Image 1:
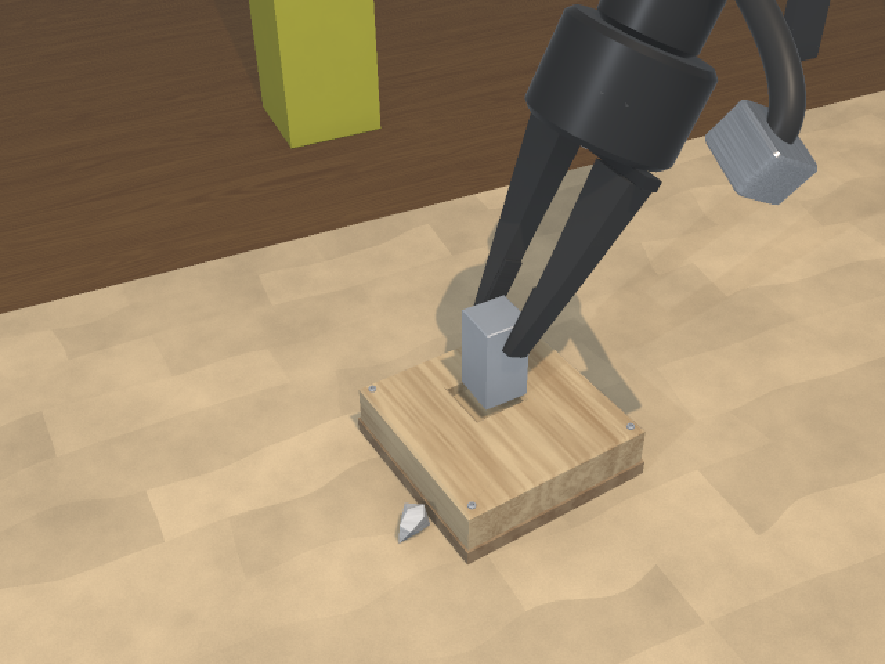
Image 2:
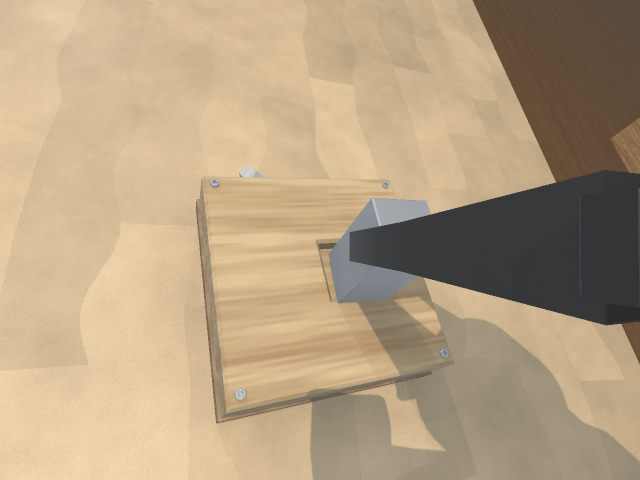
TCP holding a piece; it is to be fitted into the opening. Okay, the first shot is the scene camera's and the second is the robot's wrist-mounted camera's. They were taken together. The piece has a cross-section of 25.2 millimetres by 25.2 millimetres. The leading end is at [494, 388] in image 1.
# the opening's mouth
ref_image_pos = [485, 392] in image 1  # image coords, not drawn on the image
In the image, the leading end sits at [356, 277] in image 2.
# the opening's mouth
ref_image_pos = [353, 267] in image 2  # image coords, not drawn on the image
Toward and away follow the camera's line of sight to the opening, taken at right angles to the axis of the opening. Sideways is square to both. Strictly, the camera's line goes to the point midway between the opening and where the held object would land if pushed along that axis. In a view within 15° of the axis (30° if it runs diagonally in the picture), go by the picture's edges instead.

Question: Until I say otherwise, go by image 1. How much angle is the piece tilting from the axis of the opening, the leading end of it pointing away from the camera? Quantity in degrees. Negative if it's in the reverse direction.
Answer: 0
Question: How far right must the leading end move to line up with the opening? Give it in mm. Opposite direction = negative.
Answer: -5
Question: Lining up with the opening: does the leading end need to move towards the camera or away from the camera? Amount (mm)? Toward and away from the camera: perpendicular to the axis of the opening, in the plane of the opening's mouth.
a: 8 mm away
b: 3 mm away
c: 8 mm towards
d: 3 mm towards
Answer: d
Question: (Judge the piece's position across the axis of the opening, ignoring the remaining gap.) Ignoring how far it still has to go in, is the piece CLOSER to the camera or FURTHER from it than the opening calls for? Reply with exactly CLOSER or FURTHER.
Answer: FURTHER
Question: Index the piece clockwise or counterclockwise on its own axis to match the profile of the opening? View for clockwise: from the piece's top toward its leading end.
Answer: counterclockwise
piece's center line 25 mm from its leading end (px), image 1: [495, 353]
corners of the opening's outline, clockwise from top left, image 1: [447, 387], [492, 367], [523, 398], [477, 419]
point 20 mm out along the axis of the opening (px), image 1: [485, 364]
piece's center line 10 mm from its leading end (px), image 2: [364, 269]
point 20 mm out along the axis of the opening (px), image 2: [370, 249]
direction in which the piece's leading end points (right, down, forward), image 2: [-0.32, 0.46, 0.83]
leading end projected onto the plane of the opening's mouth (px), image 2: [355, 277]
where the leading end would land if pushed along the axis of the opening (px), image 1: [494, 388]
